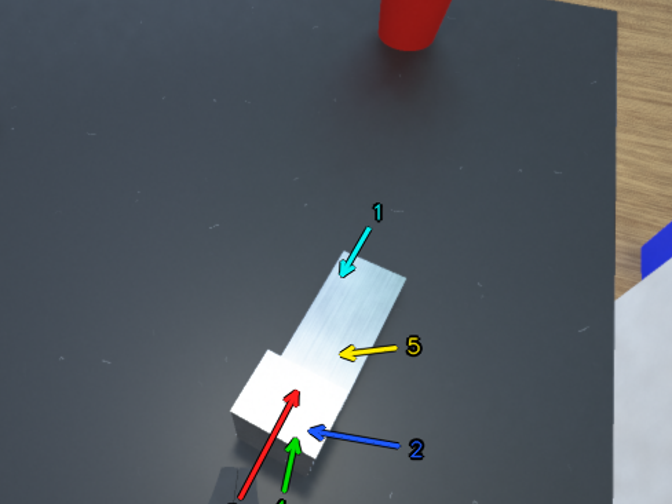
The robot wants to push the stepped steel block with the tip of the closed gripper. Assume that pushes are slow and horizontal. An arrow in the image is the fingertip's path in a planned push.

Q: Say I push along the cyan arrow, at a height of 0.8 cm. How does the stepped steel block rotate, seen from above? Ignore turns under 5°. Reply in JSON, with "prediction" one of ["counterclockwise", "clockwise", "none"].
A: {"prediction": "none"}
